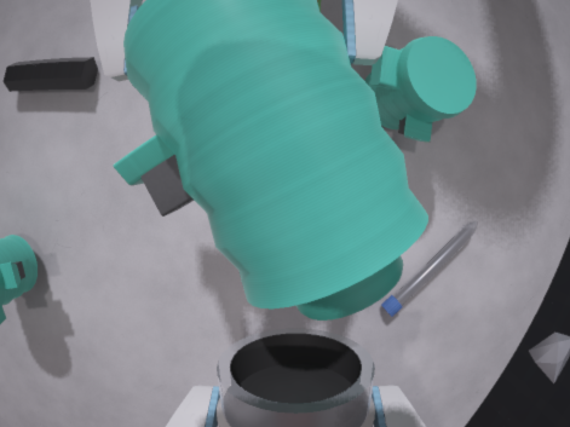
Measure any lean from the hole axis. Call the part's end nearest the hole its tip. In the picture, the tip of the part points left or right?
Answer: right
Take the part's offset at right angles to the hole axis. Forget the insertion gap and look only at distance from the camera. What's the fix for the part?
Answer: Move it toward the camera.
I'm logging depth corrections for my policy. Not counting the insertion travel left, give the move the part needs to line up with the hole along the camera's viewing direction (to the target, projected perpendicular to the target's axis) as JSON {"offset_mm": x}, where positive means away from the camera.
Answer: {"offset_mm": -7.5}
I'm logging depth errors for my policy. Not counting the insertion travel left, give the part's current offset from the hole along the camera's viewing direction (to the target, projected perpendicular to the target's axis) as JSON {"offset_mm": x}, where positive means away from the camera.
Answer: {"offset_mm": 7.5}
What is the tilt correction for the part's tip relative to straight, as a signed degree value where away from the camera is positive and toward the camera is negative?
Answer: -6°
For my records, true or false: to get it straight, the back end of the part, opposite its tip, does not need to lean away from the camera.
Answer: False
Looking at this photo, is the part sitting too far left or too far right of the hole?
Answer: It's sitting too far right.
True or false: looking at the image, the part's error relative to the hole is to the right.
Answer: True
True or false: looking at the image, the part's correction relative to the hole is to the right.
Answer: False
